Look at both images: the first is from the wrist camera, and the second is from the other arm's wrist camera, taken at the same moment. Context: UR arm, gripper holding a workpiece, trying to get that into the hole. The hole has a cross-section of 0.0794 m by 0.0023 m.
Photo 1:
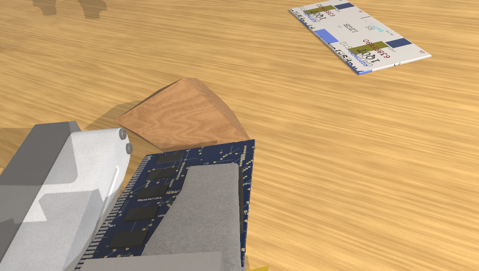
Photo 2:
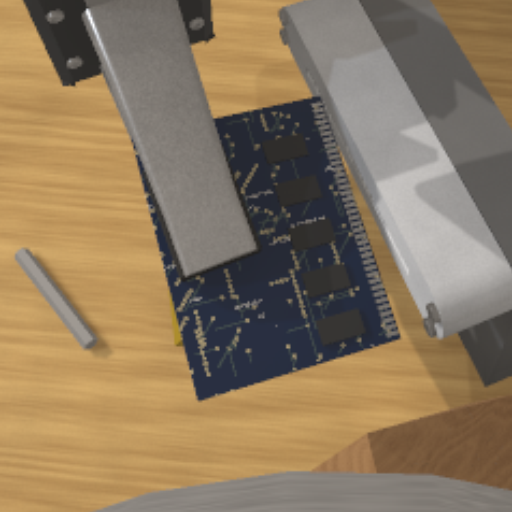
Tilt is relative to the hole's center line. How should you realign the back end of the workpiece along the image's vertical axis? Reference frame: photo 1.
Tilt it down
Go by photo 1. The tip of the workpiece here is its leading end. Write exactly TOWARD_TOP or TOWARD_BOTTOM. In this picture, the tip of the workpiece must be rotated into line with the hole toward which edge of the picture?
TOWARD_TOP
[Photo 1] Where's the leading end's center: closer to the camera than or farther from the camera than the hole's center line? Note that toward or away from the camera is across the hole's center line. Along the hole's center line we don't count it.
farther
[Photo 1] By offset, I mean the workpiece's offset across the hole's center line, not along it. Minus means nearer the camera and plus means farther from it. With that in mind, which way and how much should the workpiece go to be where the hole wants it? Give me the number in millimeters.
-9.0 mm
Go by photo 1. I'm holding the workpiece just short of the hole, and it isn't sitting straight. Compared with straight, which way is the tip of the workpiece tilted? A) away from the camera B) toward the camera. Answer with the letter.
A
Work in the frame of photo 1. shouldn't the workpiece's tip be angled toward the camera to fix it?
yes
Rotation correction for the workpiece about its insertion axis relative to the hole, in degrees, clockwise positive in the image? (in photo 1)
-14
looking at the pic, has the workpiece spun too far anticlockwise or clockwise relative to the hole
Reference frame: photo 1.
clockwise
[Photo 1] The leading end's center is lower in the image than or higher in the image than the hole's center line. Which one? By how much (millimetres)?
higher, 14.3 mm
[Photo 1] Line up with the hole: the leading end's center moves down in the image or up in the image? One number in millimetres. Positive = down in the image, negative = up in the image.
+14.3
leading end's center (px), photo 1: x=116, y=203
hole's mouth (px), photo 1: x=93, y=239
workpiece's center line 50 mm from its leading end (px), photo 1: x=226, y=190
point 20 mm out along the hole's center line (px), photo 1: x=141, y=236
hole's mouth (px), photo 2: x=353, y=163
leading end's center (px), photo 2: x=358, y=212
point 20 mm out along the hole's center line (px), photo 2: x=294, y=184
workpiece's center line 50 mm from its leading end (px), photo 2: x=198, y=253
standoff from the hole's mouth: 5.7 mm
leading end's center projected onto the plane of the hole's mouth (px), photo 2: x=375, y=205
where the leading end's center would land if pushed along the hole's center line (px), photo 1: x=104, y=204
